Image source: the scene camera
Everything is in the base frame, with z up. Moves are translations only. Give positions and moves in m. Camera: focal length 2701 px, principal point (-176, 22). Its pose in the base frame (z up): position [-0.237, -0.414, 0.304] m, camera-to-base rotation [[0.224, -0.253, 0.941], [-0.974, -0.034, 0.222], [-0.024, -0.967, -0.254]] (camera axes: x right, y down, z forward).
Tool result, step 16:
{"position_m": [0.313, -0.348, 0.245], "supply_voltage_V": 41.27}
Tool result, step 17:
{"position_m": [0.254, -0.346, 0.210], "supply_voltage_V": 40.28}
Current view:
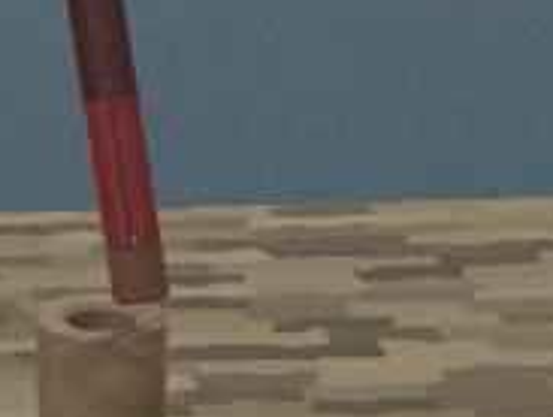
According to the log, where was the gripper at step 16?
[0.313, -0.348, 0.245]
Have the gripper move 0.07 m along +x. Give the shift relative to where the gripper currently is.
[0.070, 0.000, 0.000]
